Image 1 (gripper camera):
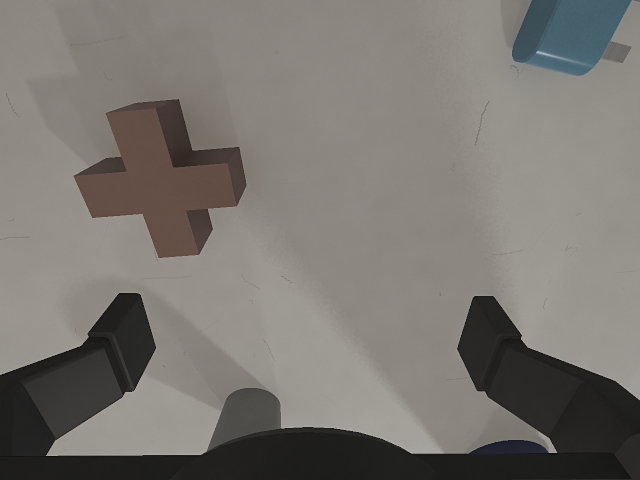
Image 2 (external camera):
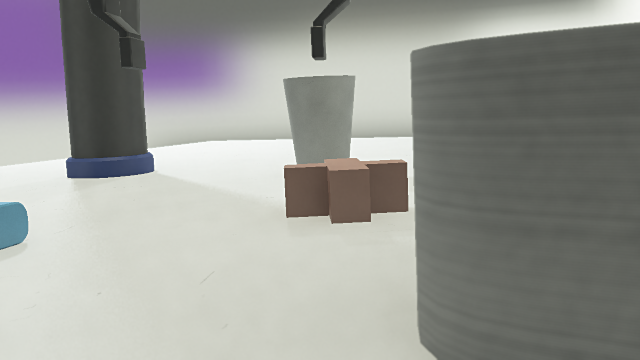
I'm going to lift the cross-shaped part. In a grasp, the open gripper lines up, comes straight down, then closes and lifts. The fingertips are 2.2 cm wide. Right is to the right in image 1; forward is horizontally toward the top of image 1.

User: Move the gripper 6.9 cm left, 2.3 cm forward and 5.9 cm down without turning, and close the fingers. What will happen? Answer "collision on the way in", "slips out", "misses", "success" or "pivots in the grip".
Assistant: misses
